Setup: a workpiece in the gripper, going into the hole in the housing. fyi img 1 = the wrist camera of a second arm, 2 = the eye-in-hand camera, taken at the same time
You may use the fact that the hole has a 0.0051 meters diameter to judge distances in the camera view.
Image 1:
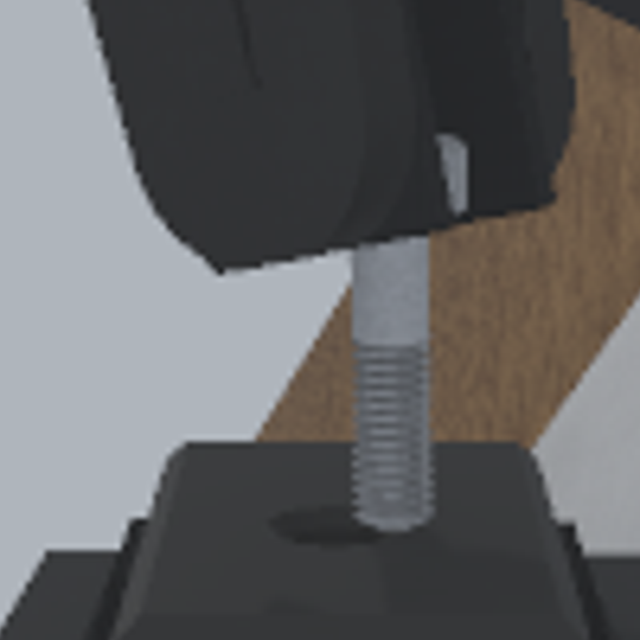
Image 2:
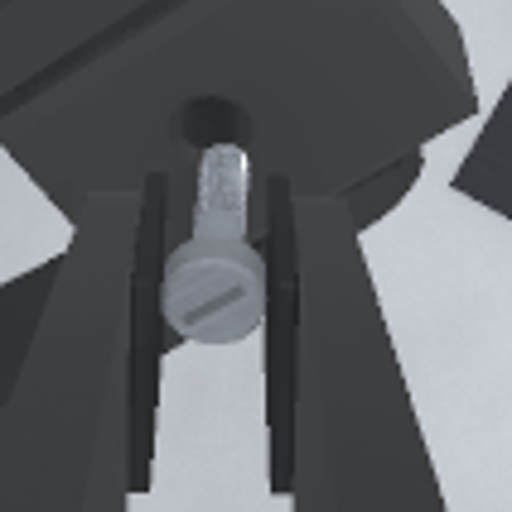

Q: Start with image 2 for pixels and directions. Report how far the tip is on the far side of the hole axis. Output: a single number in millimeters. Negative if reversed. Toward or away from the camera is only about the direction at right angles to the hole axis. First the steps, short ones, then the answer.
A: Image 2: tip at x=225, y=164, hole at x=210, y=129
Image 1: tip at x=394, y=517, hole at x=334, y=525
Let g be the gap along the axis, d the offset away from image 2's camera, and s the offset to the right in image 2
s ≈ 1.3 mm
In image 2 it looks 2.7 mm out along the axis: 0.52 g + 0.86 d - 0.01 s = 2.7
In image 1 it looks 0.4 mm out along the axis: 0.96 g - 0.17 d + 0.23 s = 0.4
Solving: g = 0.6 mm, d = 2.8 mm
Answer: 2.8
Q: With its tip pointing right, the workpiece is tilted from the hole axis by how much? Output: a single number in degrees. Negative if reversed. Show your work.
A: Tip at x=225, y=164
10 mm back along its center line: x=219, y=233
If it were straight, that would be at x=224, y=234
The difference has a component of 4.6 px left
At about 13.24 px/mm, that's 4.6 / 13.24 = 0.3 mm
Its rear end leans asin(0.3 / 10) = 2° that way, so its tip points right
Answer: 2
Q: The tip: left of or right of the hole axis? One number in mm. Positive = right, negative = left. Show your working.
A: Tip at x=225, y=164, hole at x=210, y=129
Gap along the axis ≈ 0.6 mm
Pushed straight in, it lands at x=225, y=159
Its miss has a component of 15.6 px right
Scale that way ≈ 12.42 px/mm
Offset = 15.6 / 12.42 = 1.3 mm
Answer: 1.3
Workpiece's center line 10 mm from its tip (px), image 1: x=390, y=323
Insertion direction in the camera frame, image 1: [-0.01, 0.98, 0.19]
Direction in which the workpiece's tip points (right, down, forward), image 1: [0.01, 0.98, 0.21]
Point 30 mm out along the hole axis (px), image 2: x=203, y=367
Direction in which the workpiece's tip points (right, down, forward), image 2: [0.02, -0.43, 0.90]
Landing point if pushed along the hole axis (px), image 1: x=394, y=529
